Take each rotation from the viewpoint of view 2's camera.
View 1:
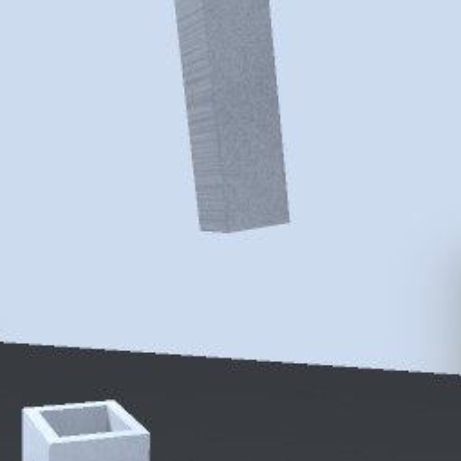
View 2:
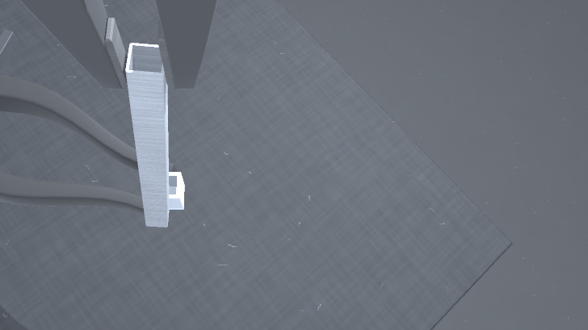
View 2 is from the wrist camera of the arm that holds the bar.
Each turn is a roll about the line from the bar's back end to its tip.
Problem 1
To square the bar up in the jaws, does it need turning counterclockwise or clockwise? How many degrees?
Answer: counterclockwise, 1°
